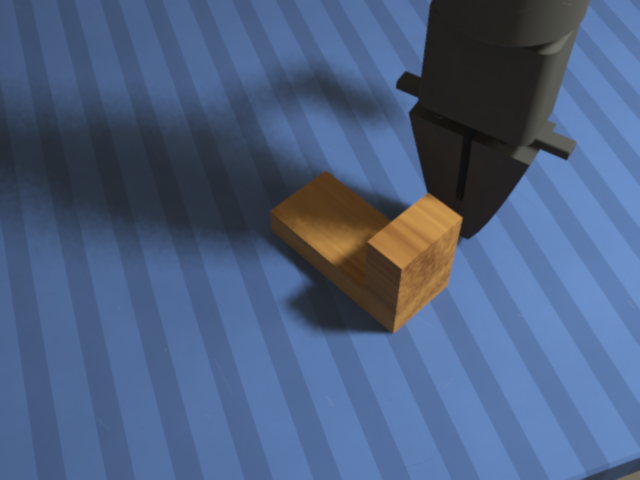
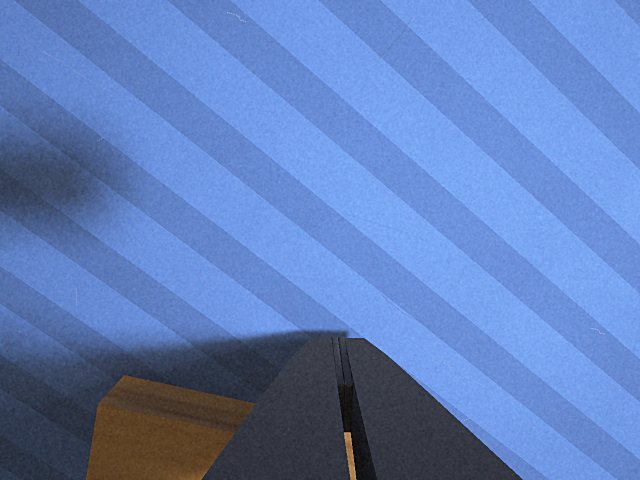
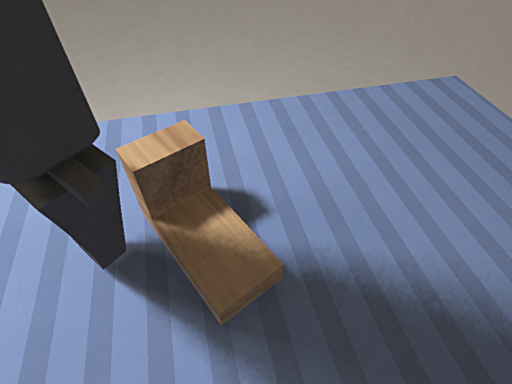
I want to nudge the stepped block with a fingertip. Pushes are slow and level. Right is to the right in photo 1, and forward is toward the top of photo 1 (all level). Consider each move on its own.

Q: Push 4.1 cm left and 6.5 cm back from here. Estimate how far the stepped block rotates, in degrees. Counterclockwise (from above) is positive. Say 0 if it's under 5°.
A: -56

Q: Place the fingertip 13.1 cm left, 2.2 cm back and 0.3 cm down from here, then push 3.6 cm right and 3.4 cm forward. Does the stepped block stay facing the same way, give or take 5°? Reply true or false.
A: false

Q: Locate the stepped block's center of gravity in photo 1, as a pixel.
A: [376, 250]
